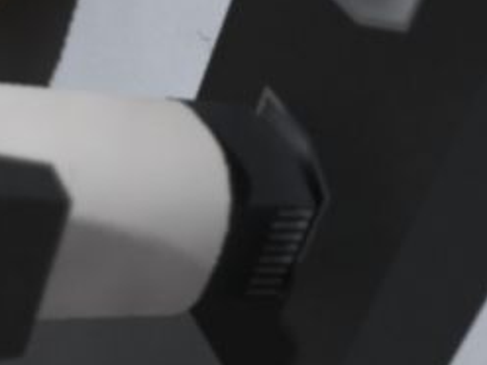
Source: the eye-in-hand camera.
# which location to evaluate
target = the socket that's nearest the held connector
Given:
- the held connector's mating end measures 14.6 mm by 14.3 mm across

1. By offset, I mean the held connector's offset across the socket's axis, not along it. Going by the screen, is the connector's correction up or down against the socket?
The correction is up on the screen.

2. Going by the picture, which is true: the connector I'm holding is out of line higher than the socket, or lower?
lower

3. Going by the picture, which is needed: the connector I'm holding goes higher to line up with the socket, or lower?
higher

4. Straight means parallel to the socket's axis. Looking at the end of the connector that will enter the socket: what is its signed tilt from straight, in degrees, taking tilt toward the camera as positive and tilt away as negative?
-4.3°

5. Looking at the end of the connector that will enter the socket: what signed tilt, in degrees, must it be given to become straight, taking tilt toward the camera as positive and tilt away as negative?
4.3°

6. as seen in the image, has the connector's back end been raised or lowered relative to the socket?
it's been lowered.
